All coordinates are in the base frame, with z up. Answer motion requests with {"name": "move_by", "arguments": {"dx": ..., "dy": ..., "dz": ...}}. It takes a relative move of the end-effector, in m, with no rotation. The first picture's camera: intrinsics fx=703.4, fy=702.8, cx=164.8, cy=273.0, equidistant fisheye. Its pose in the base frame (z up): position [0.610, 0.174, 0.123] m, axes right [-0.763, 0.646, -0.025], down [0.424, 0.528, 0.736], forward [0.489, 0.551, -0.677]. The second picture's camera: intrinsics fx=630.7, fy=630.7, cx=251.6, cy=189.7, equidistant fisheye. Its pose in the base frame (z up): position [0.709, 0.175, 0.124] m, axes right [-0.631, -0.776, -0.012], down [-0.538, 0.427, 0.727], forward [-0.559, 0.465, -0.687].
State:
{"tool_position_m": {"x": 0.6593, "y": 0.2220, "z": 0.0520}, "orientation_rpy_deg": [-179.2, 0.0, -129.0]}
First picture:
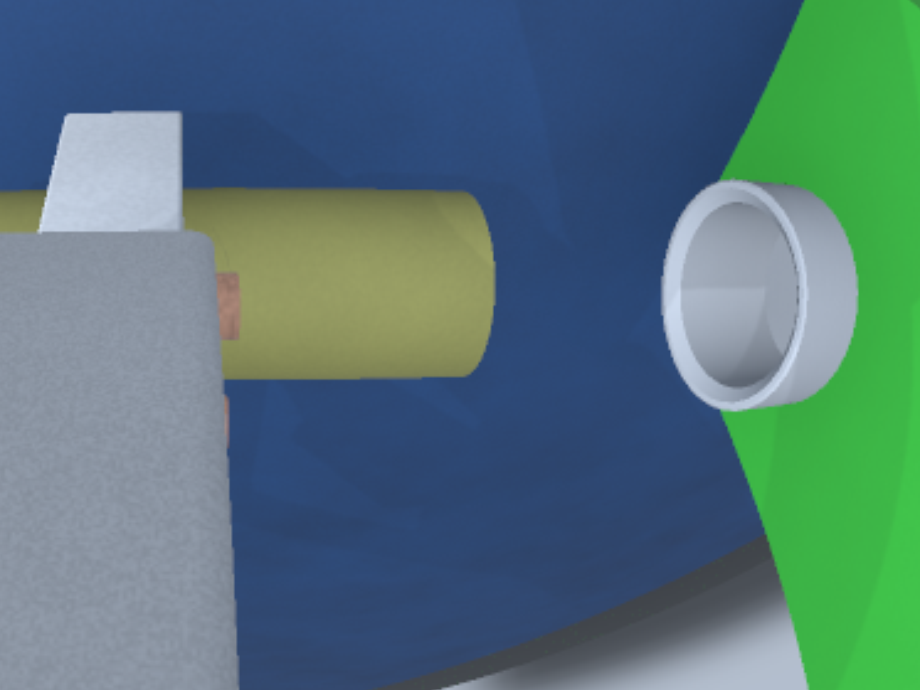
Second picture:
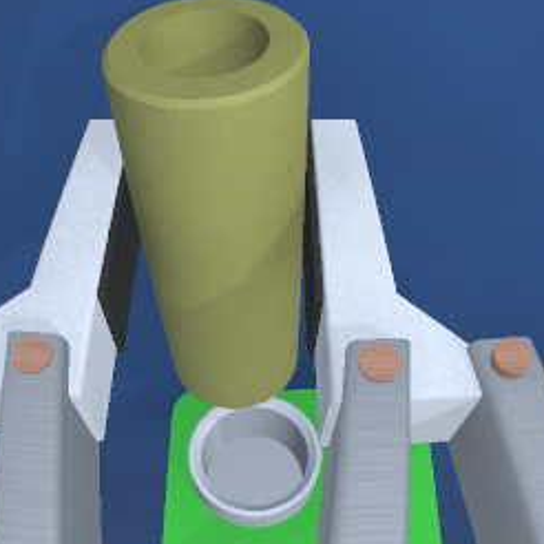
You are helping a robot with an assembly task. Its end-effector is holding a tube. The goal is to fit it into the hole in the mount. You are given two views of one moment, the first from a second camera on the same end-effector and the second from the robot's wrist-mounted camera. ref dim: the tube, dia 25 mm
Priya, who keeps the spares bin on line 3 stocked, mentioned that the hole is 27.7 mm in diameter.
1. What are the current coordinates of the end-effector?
{"x": 0.6593, "y": 0.2220, "z": 0.0520}

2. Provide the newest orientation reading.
[-179.2, 0.0, -129.0]

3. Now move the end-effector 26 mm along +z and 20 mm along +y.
{"name": "move_by", "arguments": {"dx": 0.0000, "dy": 0.0200, "dz": 0.0260}}

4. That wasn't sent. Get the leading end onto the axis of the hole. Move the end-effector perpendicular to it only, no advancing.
{"name": "move_by", "arguments": {"dx": -0.0025, "dy": -0.0031, "dz": 0.0059}}
